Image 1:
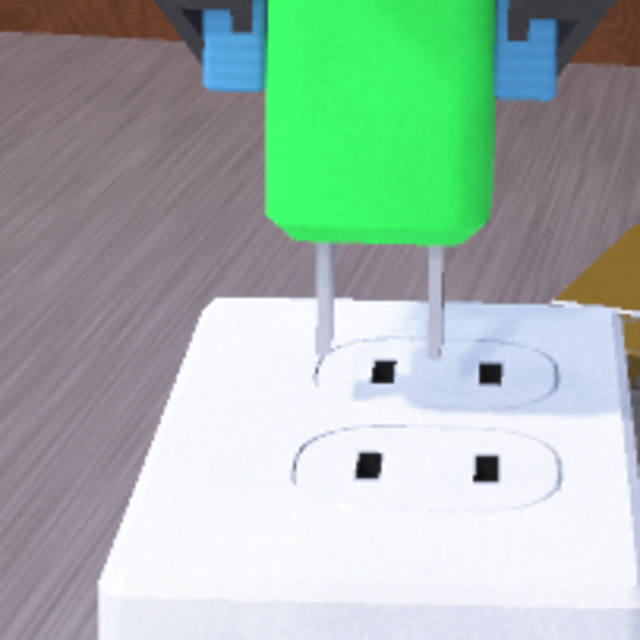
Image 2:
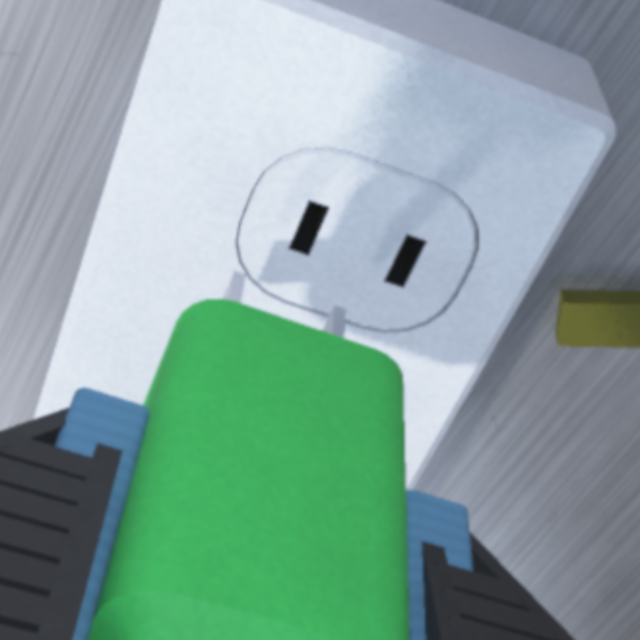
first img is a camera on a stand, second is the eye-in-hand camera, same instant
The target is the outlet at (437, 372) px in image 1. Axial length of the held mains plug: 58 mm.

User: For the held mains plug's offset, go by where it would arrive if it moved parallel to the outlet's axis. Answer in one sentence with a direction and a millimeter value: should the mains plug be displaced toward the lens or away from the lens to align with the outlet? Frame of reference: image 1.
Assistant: It should be displaced 8.1 mm away from the lens.

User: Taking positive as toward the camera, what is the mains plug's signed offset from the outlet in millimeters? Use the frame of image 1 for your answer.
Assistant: +8.1 mm

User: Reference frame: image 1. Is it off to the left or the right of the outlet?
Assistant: left

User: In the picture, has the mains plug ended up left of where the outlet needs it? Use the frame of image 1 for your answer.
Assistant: Yes
